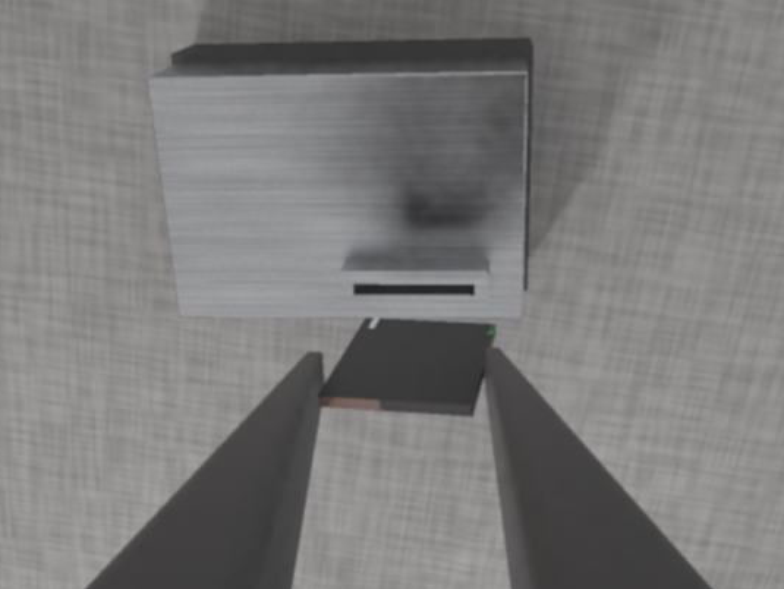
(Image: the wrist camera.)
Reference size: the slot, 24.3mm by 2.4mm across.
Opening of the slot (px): (413, 289)
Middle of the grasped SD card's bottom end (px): (430, 325)
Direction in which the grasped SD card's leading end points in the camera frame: [0.19, -0.40, 0.90]
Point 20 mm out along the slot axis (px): (405, 329)
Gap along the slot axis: 18 mm
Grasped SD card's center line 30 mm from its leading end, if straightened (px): (418, 402)
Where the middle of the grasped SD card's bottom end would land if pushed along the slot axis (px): (435, 290)
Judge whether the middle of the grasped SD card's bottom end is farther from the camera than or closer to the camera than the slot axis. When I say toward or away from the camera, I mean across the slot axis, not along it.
Closer
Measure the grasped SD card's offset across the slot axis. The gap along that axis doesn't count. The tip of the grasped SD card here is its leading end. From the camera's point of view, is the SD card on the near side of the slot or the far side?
The near side.
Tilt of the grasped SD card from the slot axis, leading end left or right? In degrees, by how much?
Right, 6 degrees
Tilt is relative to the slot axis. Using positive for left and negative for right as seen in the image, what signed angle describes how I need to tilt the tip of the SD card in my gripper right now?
6°
